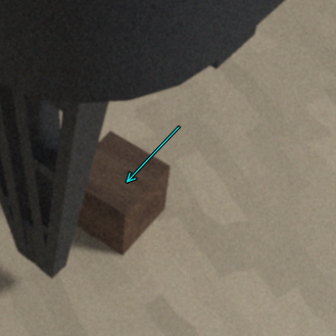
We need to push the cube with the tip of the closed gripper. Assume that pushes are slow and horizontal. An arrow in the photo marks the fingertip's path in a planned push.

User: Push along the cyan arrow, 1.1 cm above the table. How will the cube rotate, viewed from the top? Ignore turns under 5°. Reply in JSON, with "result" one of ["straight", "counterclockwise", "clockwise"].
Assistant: {"result": "straight"}
